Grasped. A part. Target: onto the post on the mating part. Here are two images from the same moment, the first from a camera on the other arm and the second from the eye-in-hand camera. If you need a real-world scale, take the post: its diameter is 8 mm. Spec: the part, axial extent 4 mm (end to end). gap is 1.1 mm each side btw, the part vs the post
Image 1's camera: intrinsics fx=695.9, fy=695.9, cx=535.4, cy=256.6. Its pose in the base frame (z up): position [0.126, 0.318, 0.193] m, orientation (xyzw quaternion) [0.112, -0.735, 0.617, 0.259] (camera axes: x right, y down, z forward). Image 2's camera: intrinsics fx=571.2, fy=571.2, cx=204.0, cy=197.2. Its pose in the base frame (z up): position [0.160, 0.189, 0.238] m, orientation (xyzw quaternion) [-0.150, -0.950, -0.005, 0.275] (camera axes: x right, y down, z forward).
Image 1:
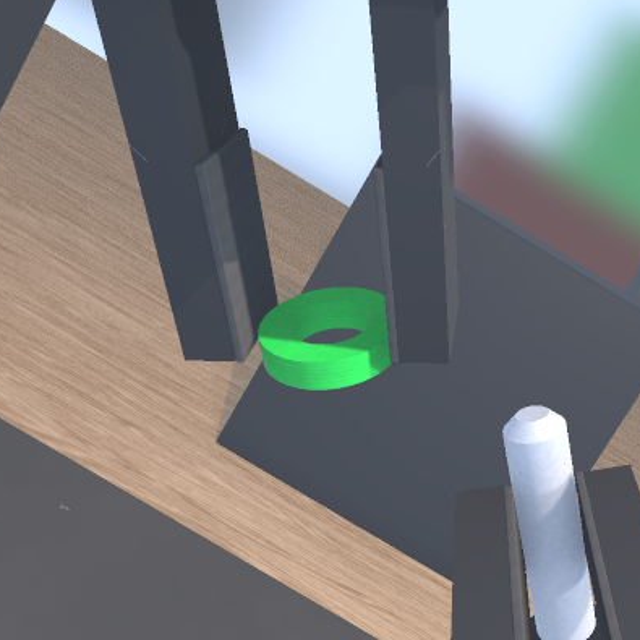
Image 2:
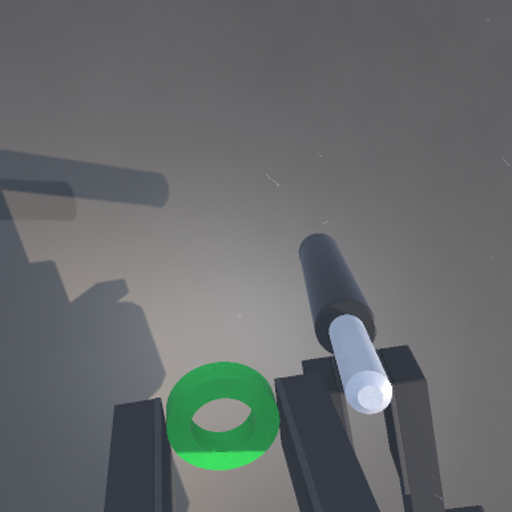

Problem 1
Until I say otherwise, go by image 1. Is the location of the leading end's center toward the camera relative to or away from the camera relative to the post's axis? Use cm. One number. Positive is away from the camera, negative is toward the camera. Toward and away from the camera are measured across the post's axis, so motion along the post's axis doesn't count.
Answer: 1.06
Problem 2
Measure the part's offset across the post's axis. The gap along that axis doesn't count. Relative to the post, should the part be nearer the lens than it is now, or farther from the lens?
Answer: Nearer
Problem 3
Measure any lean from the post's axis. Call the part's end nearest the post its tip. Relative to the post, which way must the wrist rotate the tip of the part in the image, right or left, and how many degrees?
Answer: Right, 6.1 degrees
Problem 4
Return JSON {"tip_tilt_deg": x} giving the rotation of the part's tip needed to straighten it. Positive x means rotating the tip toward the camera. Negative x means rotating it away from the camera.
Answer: {"tip_tilt_deg": 15.7}
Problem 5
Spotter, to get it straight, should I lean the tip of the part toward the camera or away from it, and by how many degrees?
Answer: Toward the camera, 15.7°
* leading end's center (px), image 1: [334, 349]
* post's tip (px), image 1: [532, 413]
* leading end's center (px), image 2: [220, 406]
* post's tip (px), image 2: [370, 397]
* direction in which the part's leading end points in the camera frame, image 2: [-0.08, -0.34, 0.94]
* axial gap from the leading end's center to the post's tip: 1.01 cm
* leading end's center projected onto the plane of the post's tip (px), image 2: [225, 378]
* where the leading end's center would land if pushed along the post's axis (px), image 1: [350, 419]
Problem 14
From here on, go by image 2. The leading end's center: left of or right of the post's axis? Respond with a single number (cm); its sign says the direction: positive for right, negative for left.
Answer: -2.45
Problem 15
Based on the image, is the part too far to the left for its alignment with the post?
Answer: Yes
